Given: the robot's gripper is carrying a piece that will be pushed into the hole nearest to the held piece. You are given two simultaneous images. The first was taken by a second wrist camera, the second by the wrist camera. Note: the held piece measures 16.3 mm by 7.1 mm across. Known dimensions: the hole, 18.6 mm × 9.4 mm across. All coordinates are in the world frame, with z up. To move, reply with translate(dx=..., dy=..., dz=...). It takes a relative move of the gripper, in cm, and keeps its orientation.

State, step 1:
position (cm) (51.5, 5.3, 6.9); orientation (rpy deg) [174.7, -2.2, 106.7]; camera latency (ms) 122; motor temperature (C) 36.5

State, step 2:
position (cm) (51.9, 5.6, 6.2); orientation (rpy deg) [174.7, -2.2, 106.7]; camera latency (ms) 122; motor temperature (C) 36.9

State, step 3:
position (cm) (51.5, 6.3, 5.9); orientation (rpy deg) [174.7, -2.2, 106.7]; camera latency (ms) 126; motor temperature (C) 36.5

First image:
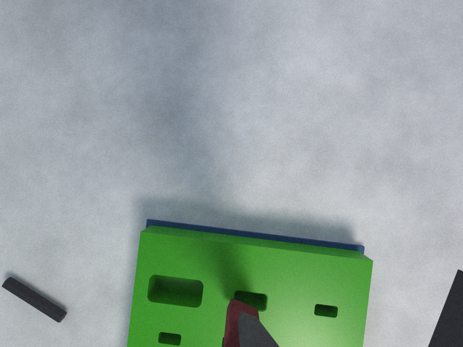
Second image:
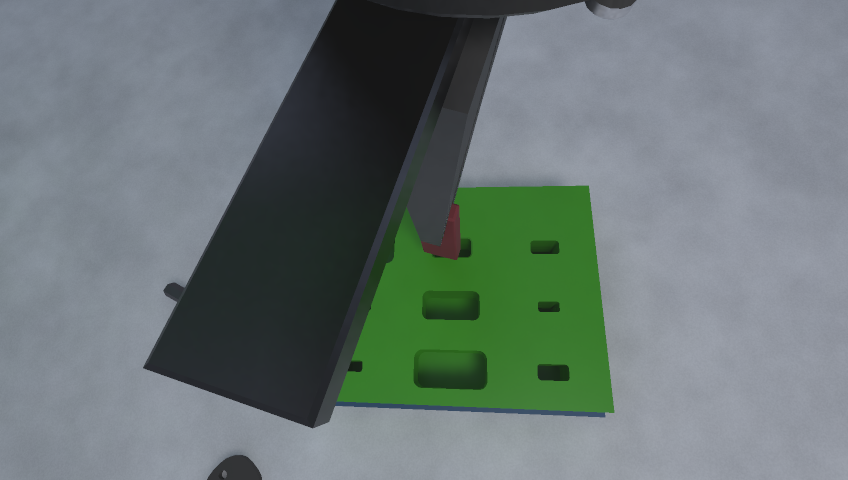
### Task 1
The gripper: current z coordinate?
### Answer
5.9

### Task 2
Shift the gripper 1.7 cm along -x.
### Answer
translate(dx=-1.7, dy=0.0, dz=0.0)
